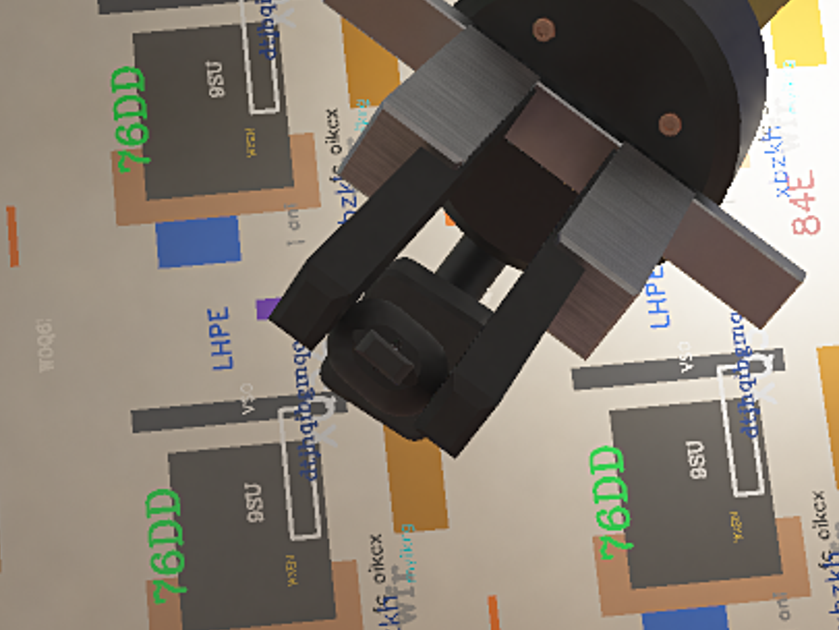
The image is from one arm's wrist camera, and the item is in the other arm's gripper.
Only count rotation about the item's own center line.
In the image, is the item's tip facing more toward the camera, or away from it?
Toward
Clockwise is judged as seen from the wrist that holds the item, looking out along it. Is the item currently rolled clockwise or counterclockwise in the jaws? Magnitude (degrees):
Counterclockwise, 4 degrees
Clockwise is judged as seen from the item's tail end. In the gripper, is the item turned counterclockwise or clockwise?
Counterclockwise
